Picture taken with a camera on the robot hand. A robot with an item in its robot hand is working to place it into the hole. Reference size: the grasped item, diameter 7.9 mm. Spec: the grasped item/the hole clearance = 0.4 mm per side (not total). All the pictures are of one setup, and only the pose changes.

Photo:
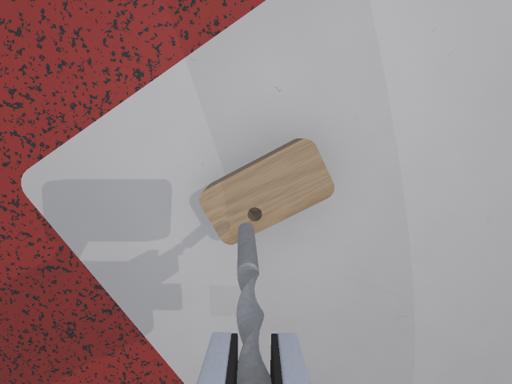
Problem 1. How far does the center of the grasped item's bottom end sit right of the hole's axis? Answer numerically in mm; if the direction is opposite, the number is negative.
-4.2
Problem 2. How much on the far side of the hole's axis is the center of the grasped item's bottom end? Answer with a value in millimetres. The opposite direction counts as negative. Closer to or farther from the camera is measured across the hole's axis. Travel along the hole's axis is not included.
-1.0
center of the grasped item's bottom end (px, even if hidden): (246, 229)

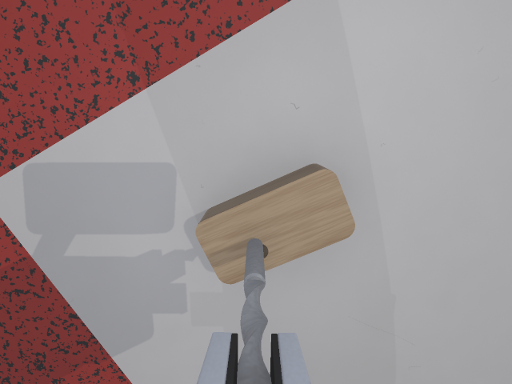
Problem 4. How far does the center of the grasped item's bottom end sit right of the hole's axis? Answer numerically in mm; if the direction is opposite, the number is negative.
-2.4
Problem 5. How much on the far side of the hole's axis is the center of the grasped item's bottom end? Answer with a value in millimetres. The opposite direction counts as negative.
-4.3
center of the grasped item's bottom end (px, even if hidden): (254, 245)
